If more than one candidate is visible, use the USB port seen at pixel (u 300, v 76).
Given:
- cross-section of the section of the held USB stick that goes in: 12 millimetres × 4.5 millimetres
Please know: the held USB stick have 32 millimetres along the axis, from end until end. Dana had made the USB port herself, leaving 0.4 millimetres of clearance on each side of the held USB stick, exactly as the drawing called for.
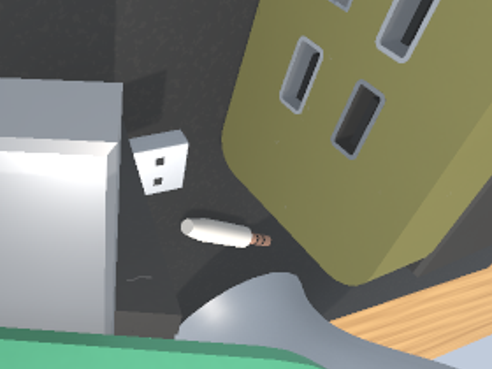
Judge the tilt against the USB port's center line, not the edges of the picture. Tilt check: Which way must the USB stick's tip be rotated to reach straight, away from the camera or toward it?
The tip must be rotated 10.4° away from the camera.
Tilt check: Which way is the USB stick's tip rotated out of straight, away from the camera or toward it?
The tip is rotated 10.4° toward the camera.
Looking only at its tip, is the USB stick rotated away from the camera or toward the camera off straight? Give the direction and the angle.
Toward the camera, 10.4°
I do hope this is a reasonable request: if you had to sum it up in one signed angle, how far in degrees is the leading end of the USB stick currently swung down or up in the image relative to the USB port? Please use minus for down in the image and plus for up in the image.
-3.9°
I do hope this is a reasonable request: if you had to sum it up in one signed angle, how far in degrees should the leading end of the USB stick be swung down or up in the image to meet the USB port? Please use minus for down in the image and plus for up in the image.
+3.9°
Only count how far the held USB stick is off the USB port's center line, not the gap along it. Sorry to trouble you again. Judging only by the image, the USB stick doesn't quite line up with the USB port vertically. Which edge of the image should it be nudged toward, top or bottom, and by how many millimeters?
Top, 10 mm
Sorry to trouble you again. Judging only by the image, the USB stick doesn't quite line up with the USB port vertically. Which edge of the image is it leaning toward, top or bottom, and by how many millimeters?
Bottom, 10 mm
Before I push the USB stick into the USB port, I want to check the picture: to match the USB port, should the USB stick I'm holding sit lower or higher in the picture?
higher
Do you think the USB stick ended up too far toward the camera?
No
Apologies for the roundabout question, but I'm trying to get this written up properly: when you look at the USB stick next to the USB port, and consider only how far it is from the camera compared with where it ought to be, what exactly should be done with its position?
Move it closer to the camera
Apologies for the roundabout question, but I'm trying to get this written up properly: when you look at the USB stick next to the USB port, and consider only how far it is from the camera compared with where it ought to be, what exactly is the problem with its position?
It's too far from the camera
